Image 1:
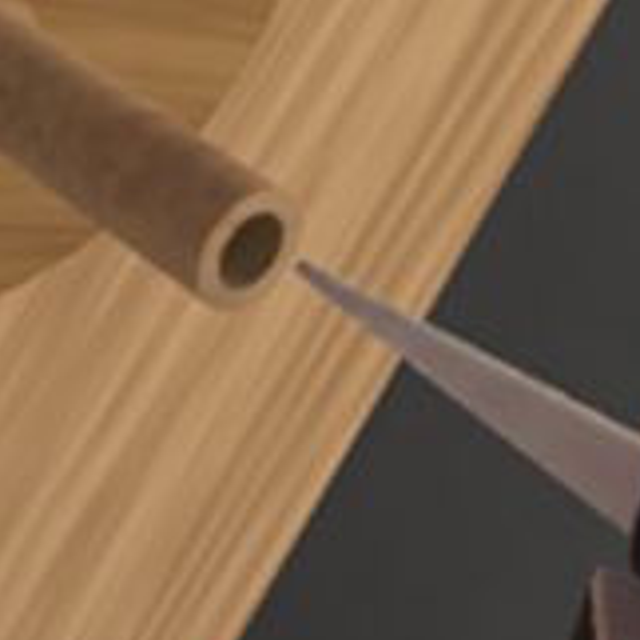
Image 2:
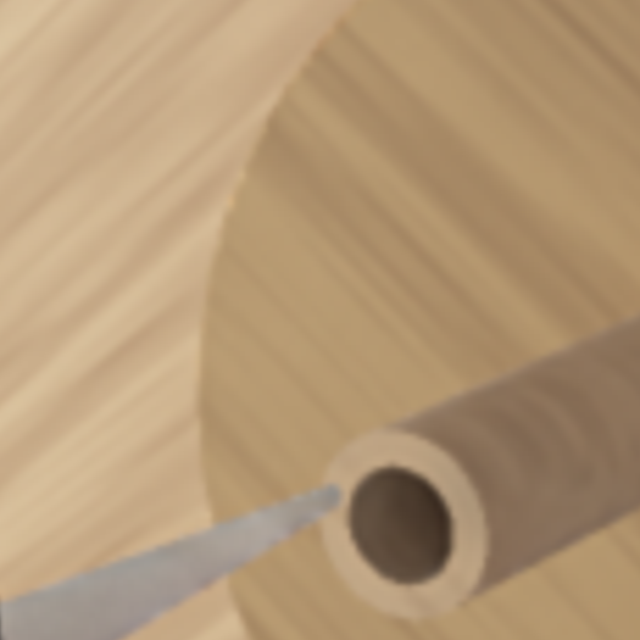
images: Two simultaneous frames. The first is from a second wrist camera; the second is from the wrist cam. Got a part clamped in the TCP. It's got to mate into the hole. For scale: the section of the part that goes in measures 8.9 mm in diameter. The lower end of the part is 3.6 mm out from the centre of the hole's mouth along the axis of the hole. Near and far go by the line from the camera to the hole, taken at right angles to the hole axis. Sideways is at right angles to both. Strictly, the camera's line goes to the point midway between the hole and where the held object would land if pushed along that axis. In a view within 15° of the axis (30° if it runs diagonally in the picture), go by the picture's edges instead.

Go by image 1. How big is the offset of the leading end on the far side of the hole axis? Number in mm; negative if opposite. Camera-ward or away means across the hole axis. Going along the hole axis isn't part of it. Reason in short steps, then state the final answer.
Image 1: leading end at (300, 266), hole at (251, 251)
Image 2: leading end at (333, 495), hole at (400, 526)
Let g be the gap along the axis, d the offset away from image 1's camera, and s the offset downward in image 1
s ≈ -1.6 mm
In image 1 it looks 5.4 mm out along the axis: 0.8 g + 0.6 d = 5.4
In image 2 it looks -4.3 mm across the axis (down is positive): -1.0 d + 0.04 s = -4.3
Solving: g = 3.6 mm, d = 4.2 mm
So: 4.2
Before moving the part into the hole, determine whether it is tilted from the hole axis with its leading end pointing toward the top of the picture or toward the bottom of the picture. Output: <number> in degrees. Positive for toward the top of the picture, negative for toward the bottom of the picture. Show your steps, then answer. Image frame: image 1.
Leading end at (300, 266)
30 mm back along its center line: (500, 396)
If it were straight, that would be at (498, 402)
The difference has a component of 5.6 px toward the top of the picture
At about 10.05 px/mm, that's 5.6 / 10.05 = 0.6 mm
Its back end leans asin(0.6 / 30) = 1° that way, so its leading end points toward the bottom of the picture
So: -1
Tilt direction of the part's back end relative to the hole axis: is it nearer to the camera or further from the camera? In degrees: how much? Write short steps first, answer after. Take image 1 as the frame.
If it were straight, the part would be seen about 54° from end-on
It's seen about 54° from end-on
Its back end leans 54 - 54 = 0°
So: 0°
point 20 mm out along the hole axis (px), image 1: (378, 338)
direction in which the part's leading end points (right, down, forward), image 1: [-0.74, -0.35, 0.57]
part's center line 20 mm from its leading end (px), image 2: (162, 577)
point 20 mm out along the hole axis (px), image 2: (236, 605)
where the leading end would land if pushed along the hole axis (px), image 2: (361, 482)
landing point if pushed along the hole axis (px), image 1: (278, 252)
